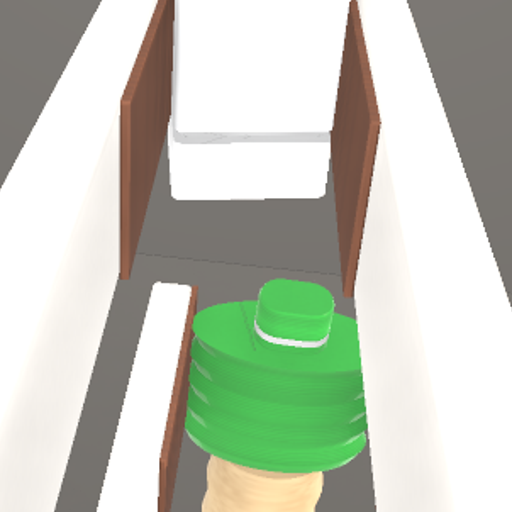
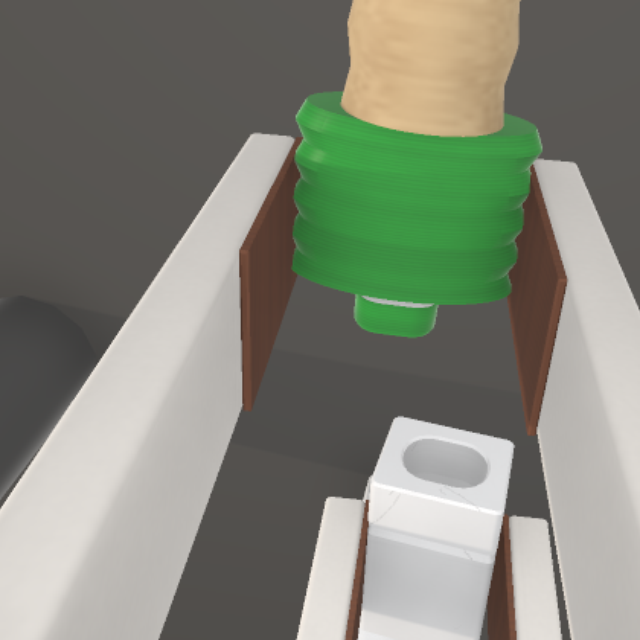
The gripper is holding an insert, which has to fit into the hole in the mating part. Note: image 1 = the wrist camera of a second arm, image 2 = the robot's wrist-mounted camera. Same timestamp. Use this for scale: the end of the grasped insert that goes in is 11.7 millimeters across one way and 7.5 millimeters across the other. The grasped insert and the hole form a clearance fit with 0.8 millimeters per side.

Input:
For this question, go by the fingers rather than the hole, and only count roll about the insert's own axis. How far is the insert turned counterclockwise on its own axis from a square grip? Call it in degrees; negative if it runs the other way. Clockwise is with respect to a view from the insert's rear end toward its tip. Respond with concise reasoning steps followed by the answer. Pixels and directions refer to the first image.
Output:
Across its tip, its midline runs from (261, 292) to (333, 301)
Square in the fingers, that would run from (261, 292) to (333, 301)
So it's rolled about 0°
=> 0

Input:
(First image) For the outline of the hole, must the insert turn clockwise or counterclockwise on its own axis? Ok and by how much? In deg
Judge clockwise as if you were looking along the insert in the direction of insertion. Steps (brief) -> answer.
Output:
Across its tip, its midline runs from (261, 292) to (333, 301)
Matched to the hole, that would run from (261, 297) to (332, 296)
So it's rolled about 11° counterclockwise
=> clockwise, 11°

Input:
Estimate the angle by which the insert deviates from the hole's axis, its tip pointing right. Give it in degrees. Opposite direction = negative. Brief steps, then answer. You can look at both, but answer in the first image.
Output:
Tip at (297, 296)
50 mm back along its center line: (258, 509)
If it were straight, that would be at (269, 508)
The difference has a component of 11.2 px left
At about 5.59 px/mm, that's 11.2 / 5.59 = 2.0 mm
Its rear end leans asin(2.0 / 50) = 2° that way, so its tip points right
=> 2

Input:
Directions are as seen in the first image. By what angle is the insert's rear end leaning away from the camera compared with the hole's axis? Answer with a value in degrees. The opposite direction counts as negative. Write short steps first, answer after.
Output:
Tip at (297, 296)
50 mm back along its center line: (258, 509)
If it were straight, that would be at (269, 508)
The difference has a component of 2.2 px toward the camera
At about 5.22 px/mm, that's 2.2 / 5.22 = 0.4 mm
Its rear end leans asin(0.4 / 50) = 0° that way
=> 0

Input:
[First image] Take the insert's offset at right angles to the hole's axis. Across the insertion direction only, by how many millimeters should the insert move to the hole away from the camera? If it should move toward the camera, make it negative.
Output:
-1.8 mm
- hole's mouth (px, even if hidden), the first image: (242, 165)
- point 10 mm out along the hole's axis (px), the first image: (238, 223)
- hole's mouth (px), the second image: (445, 460)
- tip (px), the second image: (394, 320)
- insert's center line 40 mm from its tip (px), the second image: (432, 43)
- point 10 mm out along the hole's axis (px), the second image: (452, 410)
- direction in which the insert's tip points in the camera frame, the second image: [-0.13, 0.88, 0.45]
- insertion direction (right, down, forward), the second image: [-0.09, 0.89, 0.44]
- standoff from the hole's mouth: 24.0 mm
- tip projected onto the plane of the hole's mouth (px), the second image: (383, 447)
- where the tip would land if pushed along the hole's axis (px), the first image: (314, 166)
